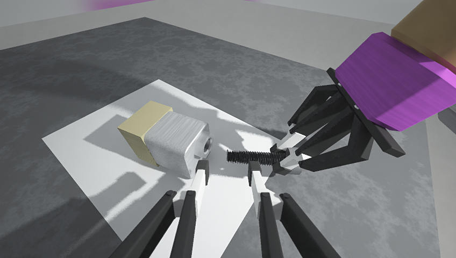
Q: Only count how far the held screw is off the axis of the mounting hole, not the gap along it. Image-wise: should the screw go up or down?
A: Up
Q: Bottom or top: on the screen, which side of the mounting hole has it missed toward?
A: bottom
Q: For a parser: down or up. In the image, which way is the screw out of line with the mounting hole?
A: down
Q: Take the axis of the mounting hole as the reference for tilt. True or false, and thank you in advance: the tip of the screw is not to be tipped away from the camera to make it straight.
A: False
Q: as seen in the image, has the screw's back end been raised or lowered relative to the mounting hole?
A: it's been raised.
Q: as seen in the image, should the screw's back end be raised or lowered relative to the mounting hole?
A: it should be lowered.
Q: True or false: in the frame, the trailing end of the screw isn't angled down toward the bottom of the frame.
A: True
